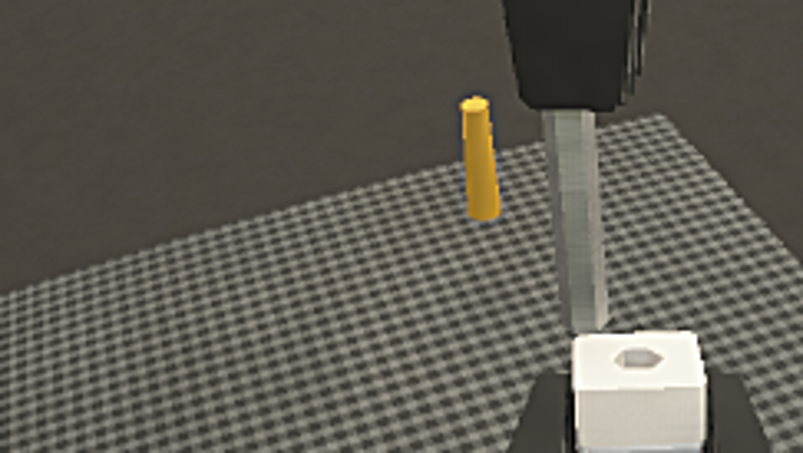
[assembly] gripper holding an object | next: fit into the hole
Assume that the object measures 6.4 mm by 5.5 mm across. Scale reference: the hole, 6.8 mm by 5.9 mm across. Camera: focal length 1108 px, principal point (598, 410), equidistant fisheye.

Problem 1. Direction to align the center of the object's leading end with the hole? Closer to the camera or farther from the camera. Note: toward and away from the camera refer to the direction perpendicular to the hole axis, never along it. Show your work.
Leading end at (585, 325), hole at (637, 357)
Gap along the axis ≈ 3.0 mm
Pushed straight in, it lands at (586, 344)
Its miss has a component of 14.0 px farther from the camera
Scale that way ≈ 3.35 px/mm
Offset = 14.0 / 3.35 = 4.2 mm
Answer: closer
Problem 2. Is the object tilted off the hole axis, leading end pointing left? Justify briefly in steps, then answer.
Leading end at (585, 325)
20 mm back along its center line: (573, 183)
If it were straight, that would be at (579, 181)
The difference has a component of 5.6 px left
At about 7.96 px/mm, that's 5.6 / 7.96 = 0.7 mm
Its back end leans asin(0.7 / 20) = 2° that way, so its leading end points right
Answer: no
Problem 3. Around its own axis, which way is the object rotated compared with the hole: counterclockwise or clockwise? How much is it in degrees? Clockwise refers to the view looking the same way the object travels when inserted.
Unclear from this view: probably between 22 deg clockwise and 10 deg counterclockwise. A closer look or another angle would help.
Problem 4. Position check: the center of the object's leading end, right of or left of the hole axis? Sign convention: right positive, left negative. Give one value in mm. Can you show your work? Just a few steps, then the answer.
Leading end at (585, 325), hole at (637, 357)
Gap along the axis ≈ 3.0 mm
Pushed straight in, it lands at (586, 344)
Its miss has a component of 50.6 px left
Scale that way ≈ 7.54 px/mm
Offset = 50.6 / 7.54 = 6.7 mm
Answer: -6.7
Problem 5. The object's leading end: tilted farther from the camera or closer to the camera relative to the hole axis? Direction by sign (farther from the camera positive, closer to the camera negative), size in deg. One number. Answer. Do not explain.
1
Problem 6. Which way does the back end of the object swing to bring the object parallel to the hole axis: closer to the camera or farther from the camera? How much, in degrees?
1 deg farther
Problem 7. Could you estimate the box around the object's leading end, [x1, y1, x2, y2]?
[563, 315, 608, 335]
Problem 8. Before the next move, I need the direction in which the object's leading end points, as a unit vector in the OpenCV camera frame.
[0.07, 0.86, 0.51]
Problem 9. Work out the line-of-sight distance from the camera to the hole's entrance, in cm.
14.5 cm
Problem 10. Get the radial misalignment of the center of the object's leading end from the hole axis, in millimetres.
7.9
